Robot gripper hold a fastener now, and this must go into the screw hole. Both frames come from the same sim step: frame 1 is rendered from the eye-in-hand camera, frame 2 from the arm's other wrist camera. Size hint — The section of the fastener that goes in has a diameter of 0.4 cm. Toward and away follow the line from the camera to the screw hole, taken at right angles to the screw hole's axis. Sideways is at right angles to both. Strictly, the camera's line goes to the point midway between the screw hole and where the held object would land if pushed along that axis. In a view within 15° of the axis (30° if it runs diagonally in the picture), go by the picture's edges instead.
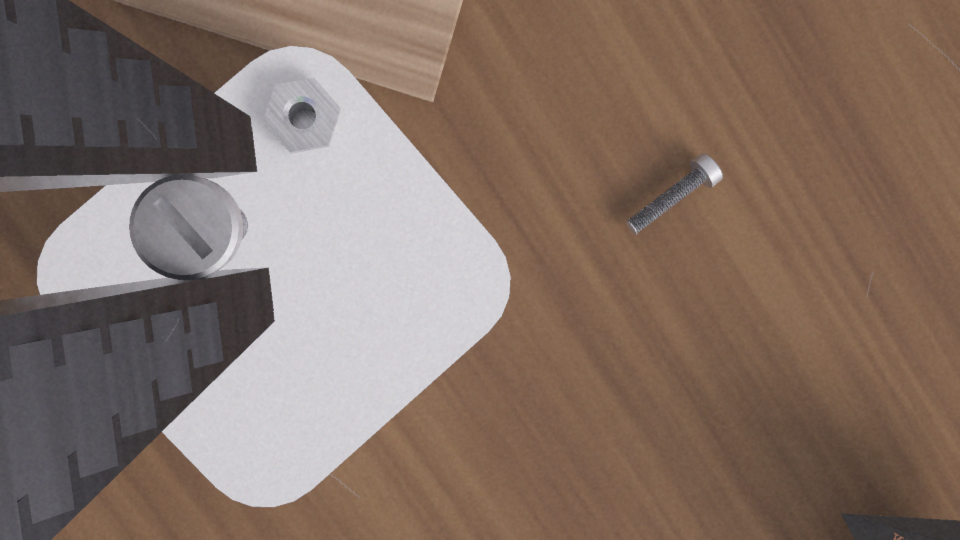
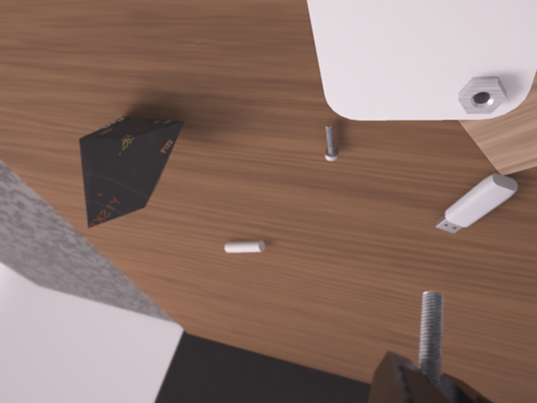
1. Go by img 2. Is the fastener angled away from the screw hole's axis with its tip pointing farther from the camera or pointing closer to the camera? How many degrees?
0°
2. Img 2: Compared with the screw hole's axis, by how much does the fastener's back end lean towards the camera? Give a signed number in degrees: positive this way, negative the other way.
0
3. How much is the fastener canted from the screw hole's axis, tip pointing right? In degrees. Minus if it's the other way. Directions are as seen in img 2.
0
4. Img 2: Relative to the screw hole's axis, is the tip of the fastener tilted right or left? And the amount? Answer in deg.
0°
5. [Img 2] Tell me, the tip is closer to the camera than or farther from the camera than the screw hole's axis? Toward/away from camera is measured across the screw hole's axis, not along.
Closer
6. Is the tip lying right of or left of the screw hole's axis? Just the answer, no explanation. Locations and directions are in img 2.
Left
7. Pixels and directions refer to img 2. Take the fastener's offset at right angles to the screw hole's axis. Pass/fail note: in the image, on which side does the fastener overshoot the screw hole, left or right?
Left
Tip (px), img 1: (228, 225)
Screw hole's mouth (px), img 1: (301, 115)
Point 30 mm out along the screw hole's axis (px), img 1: (290, 93)
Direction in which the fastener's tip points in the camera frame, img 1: [-0.14, -0.06, 0.99]
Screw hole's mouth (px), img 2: (482, 99)
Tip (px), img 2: (433, 294)
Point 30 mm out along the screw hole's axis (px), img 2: (483, 170)
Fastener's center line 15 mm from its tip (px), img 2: (429, 372)
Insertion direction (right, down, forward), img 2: [0.28, -0.80, 0.52]
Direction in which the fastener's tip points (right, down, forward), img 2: [0.27, -0.81, 0.52]
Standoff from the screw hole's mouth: 76.3 mm
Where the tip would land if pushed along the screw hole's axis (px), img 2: (446, 63)
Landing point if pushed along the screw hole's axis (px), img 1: (285, 218)
